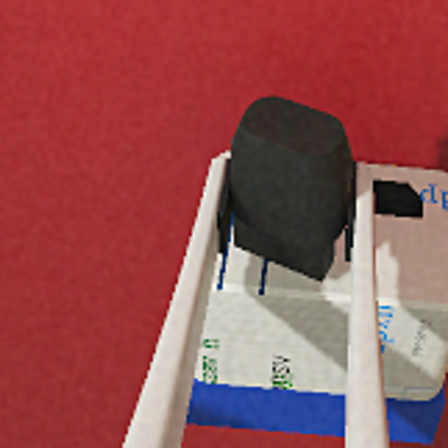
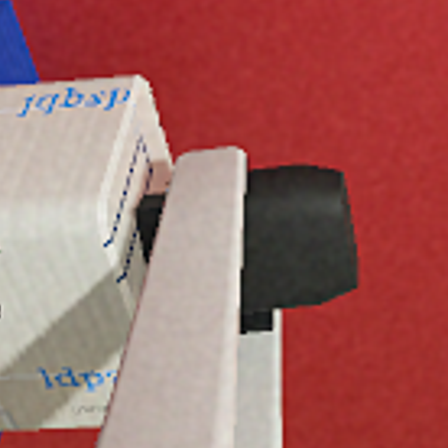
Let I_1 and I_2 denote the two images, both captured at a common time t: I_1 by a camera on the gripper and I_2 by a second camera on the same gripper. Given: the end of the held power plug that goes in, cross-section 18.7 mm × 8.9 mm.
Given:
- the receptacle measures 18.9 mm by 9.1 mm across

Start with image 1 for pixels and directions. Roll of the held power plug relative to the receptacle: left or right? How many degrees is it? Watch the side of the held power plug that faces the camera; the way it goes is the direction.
left, 21 deg

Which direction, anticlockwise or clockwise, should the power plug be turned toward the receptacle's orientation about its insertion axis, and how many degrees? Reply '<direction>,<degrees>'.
anticlockwise,21

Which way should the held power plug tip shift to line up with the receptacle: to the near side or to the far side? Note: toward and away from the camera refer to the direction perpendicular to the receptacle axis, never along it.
far side

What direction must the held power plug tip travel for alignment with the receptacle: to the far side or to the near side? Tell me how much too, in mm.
far side, 17 mm

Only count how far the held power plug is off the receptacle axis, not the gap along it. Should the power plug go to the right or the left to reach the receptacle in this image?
The right

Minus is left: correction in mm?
16 mm
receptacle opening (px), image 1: [377, 196]
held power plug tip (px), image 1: [287, 247]
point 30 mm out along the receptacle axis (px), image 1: [398, 92]
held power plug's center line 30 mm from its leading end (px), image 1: [292, 133]
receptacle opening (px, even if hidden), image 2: [179, 249]
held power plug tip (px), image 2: [151, 252]
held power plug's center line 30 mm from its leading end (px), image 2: [337, 230]
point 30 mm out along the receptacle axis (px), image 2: [341, 238]
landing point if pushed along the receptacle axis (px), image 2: [140, 252]
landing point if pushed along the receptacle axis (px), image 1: [287, 253]

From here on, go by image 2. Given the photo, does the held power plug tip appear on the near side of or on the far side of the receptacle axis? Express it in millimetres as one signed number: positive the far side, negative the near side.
-24

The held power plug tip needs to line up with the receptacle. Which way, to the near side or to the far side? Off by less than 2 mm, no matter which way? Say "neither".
far side
